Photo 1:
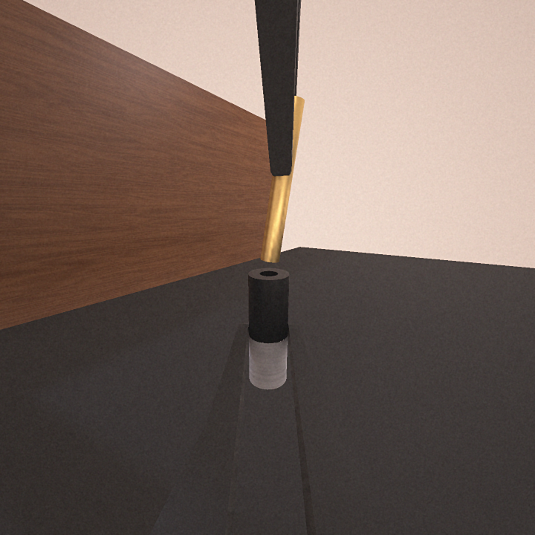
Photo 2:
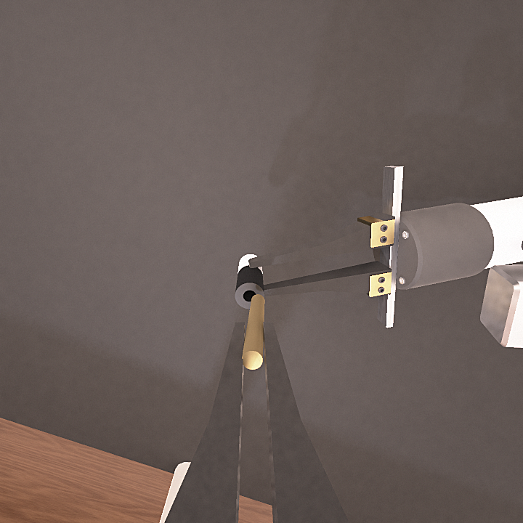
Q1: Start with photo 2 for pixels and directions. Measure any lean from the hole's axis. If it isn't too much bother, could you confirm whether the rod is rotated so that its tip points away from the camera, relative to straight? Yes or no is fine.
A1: Yes

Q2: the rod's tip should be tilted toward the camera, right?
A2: yes

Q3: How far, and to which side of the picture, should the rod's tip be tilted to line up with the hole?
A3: 3° to the left

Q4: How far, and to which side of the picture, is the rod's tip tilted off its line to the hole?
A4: 3° to the right

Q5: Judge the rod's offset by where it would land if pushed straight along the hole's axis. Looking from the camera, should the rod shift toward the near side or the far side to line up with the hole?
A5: Far side

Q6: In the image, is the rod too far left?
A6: No
